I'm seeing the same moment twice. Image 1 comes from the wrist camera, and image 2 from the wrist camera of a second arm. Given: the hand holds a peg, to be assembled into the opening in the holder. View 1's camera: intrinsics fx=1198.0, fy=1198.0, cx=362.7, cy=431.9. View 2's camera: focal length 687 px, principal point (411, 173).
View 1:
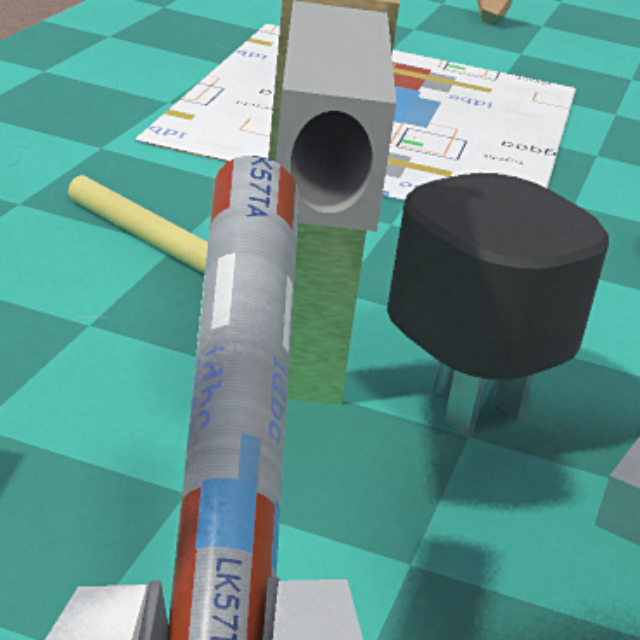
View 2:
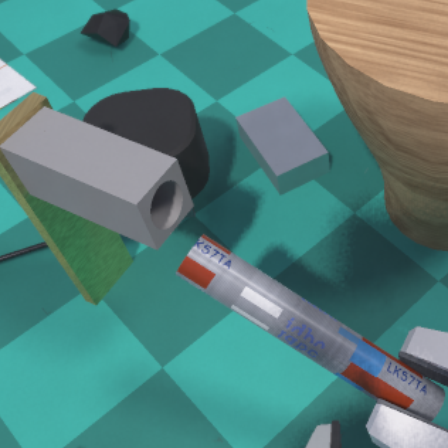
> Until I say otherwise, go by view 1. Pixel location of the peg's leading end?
(256, 193)
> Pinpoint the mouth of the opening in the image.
(331, 163)
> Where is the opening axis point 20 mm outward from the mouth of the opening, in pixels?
(330, 232)
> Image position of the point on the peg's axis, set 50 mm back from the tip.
(224, 590)
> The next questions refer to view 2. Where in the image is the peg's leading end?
(189, 254)
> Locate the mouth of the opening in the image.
(167, 205)
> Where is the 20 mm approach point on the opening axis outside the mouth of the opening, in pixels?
(241, 236)
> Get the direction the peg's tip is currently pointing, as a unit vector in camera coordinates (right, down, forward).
[-0.81, -0.56, -0.14]
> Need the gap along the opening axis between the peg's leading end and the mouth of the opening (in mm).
12.7 mm
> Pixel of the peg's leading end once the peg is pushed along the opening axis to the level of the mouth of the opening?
(141, 233)
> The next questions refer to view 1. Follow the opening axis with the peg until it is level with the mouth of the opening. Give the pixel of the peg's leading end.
(262, 152)
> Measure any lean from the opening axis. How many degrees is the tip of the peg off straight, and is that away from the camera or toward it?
26°, toward the camera
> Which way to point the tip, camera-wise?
Away from the camera.
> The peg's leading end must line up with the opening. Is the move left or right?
right
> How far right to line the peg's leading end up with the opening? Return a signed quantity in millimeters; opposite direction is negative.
+8.9
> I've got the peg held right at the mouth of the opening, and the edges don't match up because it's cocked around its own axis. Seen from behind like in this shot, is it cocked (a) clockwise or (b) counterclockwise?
b
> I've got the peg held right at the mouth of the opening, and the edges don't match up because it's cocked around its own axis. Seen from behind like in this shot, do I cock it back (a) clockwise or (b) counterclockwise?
a
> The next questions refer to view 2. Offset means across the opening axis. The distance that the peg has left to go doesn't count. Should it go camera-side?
No.
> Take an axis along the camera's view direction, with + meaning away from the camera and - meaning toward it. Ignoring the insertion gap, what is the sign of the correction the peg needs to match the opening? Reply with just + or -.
+
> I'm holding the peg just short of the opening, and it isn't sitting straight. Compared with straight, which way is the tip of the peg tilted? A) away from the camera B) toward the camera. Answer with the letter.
B
